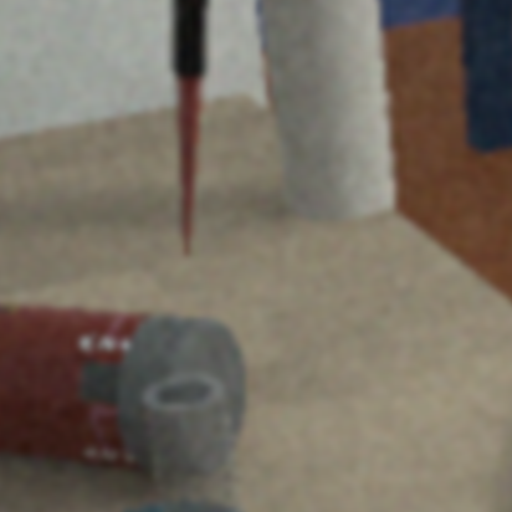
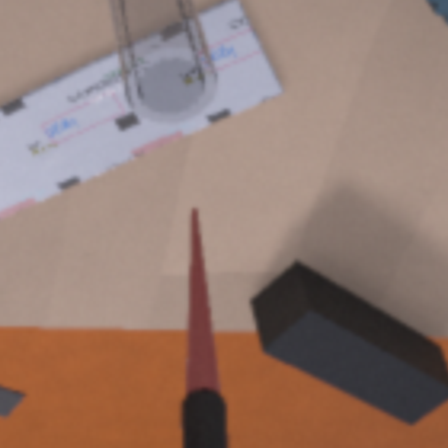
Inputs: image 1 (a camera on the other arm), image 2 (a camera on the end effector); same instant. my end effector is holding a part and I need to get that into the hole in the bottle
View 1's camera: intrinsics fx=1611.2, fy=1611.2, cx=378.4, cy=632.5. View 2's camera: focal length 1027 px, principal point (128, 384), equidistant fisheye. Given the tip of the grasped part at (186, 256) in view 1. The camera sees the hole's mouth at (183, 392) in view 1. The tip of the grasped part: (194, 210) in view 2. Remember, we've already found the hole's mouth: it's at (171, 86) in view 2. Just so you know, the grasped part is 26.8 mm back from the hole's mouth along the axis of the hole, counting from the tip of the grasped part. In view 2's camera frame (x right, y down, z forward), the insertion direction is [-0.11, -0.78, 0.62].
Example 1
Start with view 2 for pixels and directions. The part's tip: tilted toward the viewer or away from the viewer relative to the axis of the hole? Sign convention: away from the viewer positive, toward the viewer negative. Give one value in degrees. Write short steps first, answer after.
If it were straight, the part would be seen about 43° from end-on
It's seen about 49° from end-on
Its back end leans 49 - 43 = 6° away from the viewer, so its tip points toward the viewer
=> -6
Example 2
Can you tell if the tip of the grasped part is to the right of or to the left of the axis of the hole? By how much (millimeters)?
1.1 mm left
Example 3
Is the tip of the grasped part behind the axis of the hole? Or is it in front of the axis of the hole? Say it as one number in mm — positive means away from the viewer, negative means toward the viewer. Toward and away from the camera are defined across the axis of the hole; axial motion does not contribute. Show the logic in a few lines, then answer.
View 2: tip at (194, 210), hole at (171, 86)
View 1: tip at (186, 256), hole at (183, 392)
Let g be the gap along the axis, d the offset away from view 2's camera, and s the offset to the right in view 2
s ≈ -1.1 mm
In view 2 it looks 19.6 mm out along the axis: 0.59 g + 0.81 d = 19.6
In view 1 it looks 25.2 mm out along the axis: 0.92 g + 0.21 d + 0.34 s = 25.2
Solving: g = 26.7 mm, d = 4.7 mm
=> 4.7
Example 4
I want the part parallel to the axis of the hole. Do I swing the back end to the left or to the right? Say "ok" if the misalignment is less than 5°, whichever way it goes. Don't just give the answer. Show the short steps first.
Tip at (194, 210)
30 mm back along its center line: (202, 374)
If it were straight, that would be at (227, 357)
The difference has a component of 28.8 px to the left
At about 7.26 px/mm, that's 28.8 / 7.26 = 4.0 mm
Its back end leans asin(4.0 / 30) = 8° that way, so its tip points to the right
=> right
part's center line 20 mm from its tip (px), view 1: (188, 151)
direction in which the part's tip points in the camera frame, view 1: [-0.08, 0.82, 0.57]
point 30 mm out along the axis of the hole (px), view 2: (199, 200)
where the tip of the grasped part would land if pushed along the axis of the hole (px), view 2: (170, 109)
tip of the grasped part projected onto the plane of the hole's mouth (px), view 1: (206, 386)
